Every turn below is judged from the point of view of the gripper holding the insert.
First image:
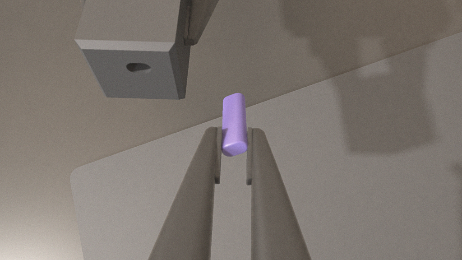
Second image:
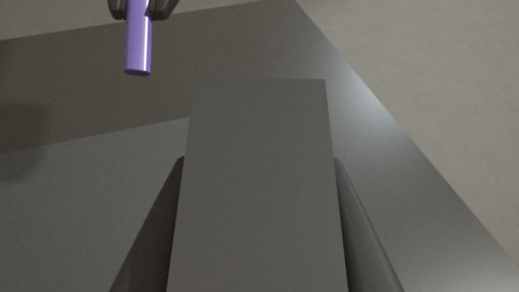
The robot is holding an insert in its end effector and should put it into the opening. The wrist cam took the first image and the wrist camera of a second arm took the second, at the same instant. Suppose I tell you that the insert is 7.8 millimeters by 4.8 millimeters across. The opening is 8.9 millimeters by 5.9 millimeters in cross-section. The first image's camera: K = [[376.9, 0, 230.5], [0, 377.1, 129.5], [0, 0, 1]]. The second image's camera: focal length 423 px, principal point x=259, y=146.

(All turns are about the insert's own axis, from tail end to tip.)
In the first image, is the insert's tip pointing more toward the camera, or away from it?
away
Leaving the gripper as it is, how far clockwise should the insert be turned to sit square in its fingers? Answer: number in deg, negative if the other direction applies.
24
